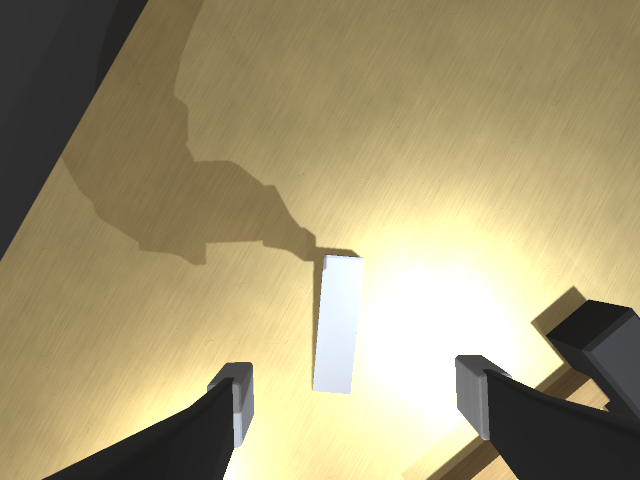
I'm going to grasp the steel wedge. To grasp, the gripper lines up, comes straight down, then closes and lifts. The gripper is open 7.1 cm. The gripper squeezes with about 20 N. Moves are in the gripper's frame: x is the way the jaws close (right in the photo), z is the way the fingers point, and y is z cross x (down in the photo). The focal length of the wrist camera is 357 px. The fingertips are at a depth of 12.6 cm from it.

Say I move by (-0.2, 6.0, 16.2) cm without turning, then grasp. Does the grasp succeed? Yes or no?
No

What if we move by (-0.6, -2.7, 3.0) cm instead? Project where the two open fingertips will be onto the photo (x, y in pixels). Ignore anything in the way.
(251, 299) and (413, 293)
